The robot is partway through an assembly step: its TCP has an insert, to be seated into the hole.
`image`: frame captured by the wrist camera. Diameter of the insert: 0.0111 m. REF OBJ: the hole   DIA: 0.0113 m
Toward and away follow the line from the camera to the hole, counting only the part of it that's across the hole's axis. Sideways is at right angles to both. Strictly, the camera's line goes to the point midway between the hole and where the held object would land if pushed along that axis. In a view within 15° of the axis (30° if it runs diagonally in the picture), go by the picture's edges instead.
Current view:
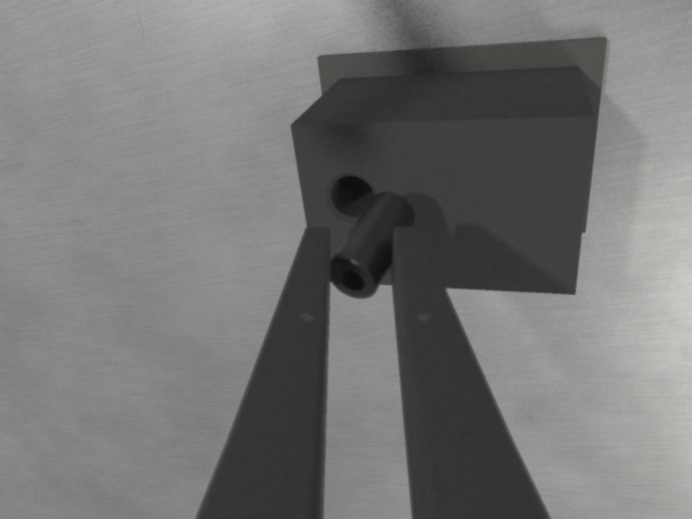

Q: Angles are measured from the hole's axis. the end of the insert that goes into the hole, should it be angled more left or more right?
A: left
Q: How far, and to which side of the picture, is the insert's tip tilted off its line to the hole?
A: 4° to the right
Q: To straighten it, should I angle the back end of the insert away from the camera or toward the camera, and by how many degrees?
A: Toward the camera, 16 degrees
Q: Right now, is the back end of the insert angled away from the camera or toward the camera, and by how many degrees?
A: Away from the camera, 16 degrees
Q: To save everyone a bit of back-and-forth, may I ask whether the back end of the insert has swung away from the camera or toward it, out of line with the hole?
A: Away
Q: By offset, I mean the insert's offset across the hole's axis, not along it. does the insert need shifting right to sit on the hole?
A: no
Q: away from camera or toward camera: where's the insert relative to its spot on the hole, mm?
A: toward camera, 7.6 mm
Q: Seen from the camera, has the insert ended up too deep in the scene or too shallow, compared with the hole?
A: Too shallow
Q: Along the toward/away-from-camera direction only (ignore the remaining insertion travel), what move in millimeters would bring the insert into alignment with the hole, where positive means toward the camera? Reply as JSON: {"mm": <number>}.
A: {"mm": -7.6}
